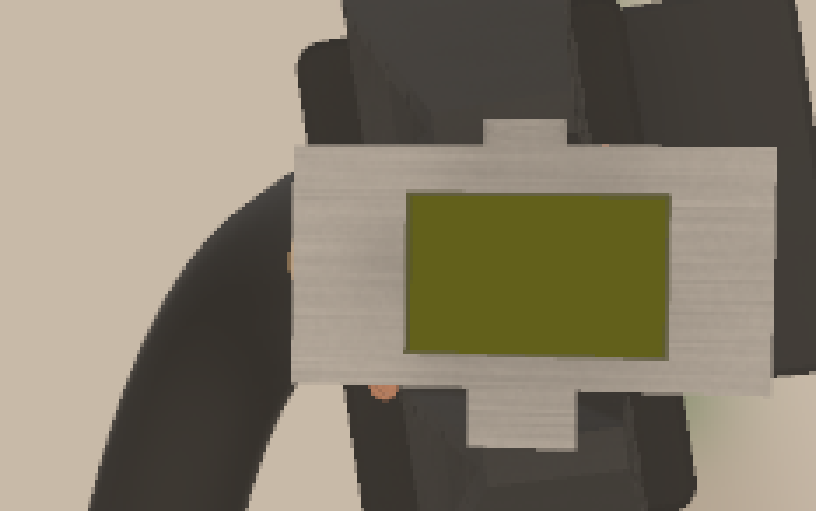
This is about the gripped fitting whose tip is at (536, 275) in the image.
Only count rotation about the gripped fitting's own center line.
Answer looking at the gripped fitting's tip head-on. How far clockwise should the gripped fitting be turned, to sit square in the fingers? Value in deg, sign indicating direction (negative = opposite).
-9

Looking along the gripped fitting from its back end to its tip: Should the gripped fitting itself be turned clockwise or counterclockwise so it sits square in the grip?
Clockwise

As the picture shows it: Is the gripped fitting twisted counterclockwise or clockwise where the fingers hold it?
Clockwise
